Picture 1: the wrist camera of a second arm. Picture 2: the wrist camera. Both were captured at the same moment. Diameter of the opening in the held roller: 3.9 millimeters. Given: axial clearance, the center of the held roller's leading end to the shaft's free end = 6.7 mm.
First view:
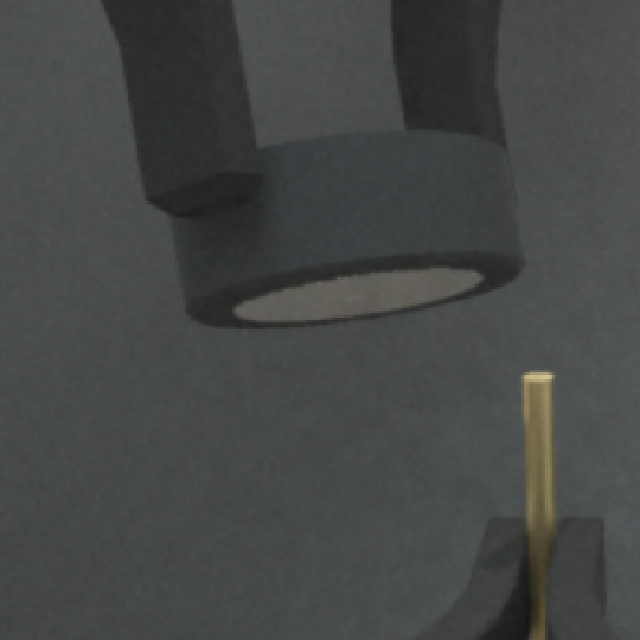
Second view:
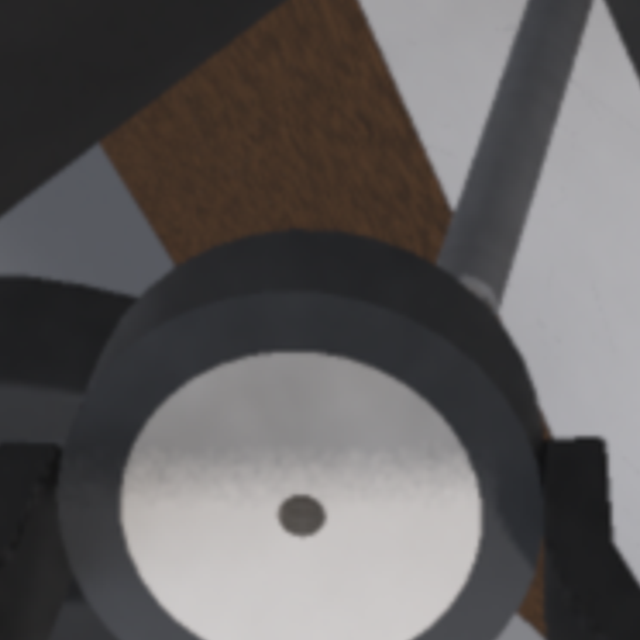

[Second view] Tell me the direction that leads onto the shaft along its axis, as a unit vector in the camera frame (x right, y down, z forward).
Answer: [0.17, -0.68, 0.71]
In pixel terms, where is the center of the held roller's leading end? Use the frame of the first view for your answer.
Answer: (360, 297)
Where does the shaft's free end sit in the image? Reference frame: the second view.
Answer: (377, 564)
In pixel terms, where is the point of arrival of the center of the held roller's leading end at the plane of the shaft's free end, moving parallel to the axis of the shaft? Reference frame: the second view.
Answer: (337, 383)
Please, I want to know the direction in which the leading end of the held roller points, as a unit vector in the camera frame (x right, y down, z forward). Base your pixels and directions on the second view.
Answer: [-0.02, -0.43, 0.90]
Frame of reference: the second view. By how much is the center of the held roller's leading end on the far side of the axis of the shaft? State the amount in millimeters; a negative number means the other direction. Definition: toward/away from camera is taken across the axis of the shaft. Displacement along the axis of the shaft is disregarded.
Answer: -21.4
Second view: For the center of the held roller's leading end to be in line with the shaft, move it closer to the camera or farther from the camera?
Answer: Farther
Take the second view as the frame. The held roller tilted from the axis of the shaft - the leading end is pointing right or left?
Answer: Left
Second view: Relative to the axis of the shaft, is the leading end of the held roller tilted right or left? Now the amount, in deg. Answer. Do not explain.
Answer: Left, 4.8°
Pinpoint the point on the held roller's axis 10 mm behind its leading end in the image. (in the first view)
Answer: (346, 210)
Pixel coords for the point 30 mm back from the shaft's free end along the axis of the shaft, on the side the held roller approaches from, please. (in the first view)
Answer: (530, 94)
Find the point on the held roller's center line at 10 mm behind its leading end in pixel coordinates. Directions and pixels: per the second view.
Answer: (306, 493)
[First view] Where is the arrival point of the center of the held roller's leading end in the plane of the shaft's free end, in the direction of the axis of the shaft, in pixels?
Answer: (364, 354)
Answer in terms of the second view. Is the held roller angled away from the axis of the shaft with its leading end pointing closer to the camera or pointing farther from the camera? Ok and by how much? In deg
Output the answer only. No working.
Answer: Farther, 20.6°
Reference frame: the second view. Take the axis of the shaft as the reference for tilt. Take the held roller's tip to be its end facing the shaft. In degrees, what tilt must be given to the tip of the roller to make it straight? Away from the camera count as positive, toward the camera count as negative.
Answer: -20.6°
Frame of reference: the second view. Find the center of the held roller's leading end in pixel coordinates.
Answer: (317, 437)
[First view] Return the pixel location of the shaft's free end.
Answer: (538, 376)
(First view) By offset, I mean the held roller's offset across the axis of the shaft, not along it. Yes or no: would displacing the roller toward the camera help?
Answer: Yes
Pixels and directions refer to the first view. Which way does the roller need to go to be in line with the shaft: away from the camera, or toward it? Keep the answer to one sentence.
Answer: It needs to go toward the camera.
